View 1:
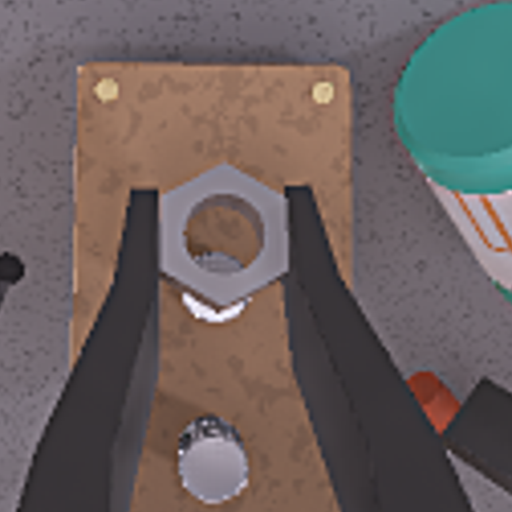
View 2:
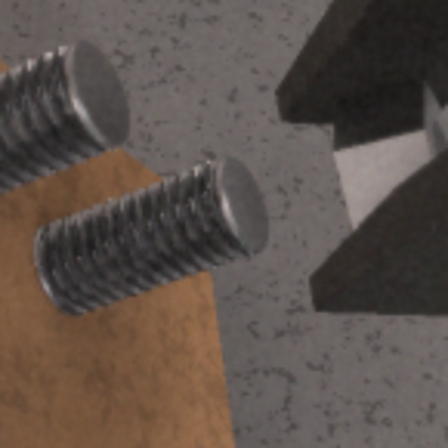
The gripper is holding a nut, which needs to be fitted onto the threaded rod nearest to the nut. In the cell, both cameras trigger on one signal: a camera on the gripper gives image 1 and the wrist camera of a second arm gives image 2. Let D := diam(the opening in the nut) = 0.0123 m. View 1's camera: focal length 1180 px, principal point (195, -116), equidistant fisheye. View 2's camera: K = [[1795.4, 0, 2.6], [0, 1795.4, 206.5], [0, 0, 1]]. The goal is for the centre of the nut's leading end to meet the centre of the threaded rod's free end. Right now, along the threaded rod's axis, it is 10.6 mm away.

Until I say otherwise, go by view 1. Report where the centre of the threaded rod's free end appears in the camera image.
(216, 287)

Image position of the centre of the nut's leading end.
(219, 245)

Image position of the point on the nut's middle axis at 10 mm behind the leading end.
(224, 234)

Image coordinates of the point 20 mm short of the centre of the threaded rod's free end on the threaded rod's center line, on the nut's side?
(220, 291)

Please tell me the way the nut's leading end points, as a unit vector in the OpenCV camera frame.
[-0.05, 0.45, 0.89]

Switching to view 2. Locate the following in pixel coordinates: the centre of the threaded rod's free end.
(246, 202)

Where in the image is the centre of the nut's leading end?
(358, 195)

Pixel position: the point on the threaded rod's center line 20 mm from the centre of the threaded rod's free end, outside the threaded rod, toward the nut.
(410, 142)

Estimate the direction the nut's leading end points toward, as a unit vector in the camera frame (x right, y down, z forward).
[-0.90, 0.23, 0.37]

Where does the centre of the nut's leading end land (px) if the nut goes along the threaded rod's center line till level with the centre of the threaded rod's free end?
(275, 224)

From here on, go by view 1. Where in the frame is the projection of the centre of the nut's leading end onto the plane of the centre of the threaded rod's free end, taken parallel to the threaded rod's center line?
(217, 245)

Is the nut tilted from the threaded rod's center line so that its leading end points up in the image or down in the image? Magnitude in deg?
down, 9°

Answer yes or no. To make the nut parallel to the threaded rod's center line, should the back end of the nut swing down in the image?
yes

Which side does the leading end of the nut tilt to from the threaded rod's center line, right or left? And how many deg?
left, 2°

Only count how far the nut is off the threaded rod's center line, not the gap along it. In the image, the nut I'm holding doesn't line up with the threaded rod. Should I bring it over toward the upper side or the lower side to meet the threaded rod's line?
lower

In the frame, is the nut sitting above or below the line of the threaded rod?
Above
